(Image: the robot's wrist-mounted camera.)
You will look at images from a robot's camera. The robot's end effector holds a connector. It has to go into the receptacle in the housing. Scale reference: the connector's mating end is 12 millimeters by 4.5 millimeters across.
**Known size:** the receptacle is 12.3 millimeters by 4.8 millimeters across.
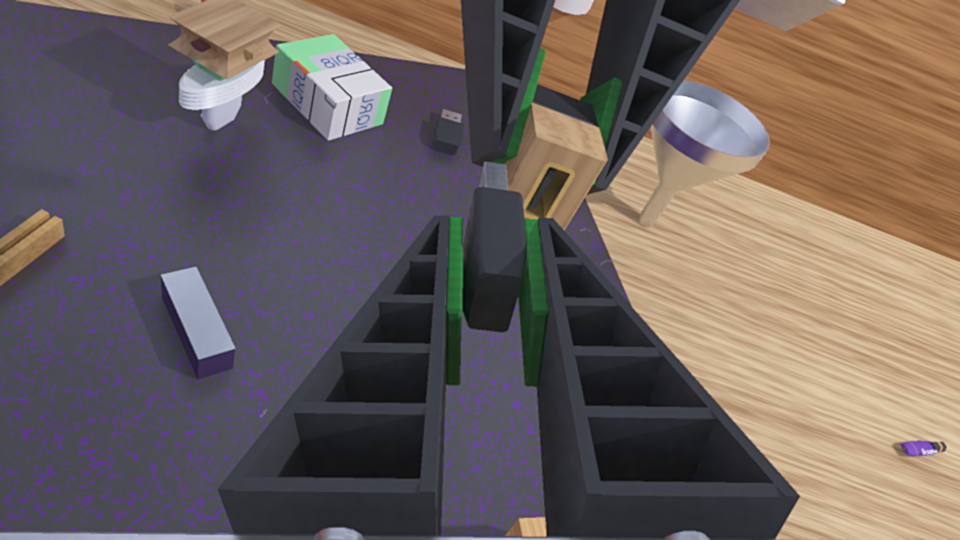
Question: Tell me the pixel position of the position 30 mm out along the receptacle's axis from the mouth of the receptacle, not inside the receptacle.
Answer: (560, 292)
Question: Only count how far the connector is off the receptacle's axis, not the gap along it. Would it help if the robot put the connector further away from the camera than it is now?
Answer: Yes
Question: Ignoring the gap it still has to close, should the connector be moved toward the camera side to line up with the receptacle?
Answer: No
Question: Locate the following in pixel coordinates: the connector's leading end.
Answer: (490, 187)
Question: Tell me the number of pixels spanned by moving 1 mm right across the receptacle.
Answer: 4.9
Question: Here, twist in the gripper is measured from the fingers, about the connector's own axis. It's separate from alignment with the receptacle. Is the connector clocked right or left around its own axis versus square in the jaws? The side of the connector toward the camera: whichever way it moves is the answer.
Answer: Right
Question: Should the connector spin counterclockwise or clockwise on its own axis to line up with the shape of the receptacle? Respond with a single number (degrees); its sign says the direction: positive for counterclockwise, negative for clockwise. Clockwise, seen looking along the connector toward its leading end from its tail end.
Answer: -12
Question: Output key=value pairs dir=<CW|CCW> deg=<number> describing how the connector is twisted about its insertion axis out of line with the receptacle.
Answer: dir=CCW deg=12
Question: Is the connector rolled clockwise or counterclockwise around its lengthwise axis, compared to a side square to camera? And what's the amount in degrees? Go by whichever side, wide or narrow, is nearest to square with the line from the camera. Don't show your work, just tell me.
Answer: Clockwise, 12 degrees
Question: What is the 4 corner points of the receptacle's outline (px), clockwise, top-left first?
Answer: (549, 165), (570, 173), (544, 219), (523, 212)
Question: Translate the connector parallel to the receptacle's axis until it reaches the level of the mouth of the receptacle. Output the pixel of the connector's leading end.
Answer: (490, 186)
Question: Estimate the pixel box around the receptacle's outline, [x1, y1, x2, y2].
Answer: [523, 165, 570, 219]
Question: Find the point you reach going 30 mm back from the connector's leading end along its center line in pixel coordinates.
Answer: (493, 286)
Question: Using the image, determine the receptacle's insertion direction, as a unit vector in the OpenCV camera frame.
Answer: [0.00, -0.64, 0.77]
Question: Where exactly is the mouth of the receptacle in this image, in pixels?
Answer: (546, 193)
